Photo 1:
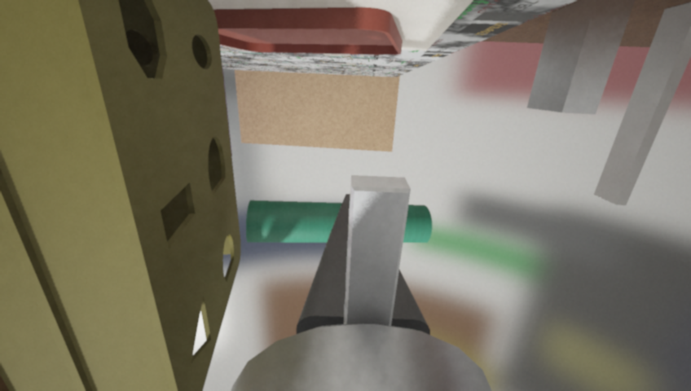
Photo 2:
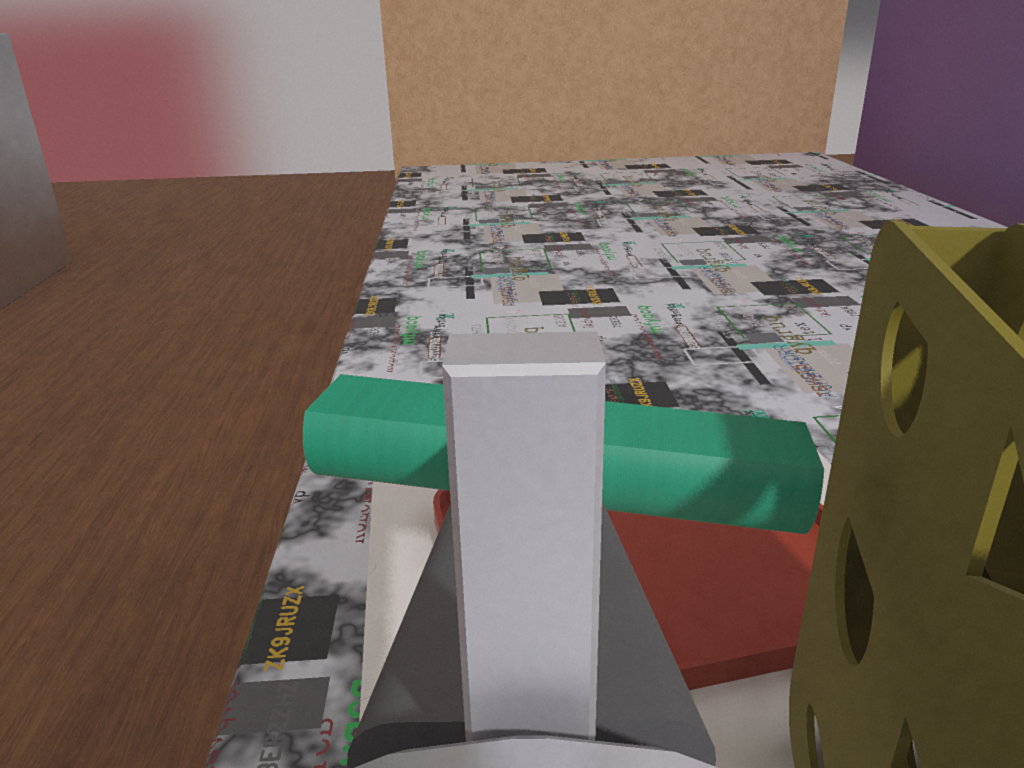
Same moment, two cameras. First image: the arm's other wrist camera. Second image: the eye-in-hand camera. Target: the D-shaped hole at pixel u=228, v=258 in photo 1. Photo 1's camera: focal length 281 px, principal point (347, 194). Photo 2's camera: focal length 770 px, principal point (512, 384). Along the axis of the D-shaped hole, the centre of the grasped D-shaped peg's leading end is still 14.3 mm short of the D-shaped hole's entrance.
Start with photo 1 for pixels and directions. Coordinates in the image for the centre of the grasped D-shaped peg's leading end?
(249, 221)
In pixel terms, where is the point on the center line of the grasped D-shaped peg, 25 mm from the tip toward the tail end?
(294, 222)
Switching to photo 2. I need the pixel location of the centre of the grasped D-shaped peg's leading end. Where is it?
(807, 474)
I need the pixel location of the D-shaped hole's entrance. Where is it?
(902, 363)
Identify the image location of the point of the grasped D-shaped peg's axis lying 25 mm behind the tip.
(685, 460)
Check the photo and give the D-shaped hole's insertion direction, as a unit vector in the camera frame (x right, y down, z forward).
[0.98, 0.07, -0.19]
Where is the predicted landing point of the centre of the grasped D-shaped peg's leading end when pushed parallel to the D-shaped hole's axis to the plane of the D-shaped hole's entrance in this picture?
(881, 480)
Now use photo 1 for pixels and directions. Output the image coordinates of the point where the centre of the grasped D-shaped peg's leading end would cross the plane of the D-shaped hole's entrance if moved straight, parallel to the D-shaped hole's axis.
(223, 222)
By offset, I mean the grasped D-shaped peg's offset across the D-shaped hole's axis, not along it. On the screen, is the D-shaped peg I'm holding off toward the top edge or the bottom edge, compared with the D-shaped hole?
top
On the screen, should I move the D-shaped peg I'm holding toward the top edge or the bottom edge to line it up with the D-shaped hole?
bottom
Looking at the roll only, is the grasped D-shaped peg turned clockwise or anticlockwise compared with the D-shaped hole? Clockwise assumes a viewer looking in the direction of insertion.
anticlockwise
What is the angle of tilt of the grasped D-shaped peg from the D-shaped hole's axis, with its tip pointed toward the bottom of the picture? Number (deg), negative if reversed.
-3
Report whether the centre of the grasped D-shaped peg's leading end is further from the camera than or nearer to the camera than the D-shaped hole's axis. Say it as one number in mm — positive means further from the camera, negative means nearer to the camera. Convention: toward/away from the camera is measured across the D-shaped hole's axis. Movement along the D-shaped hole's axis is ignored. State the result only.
-14.9
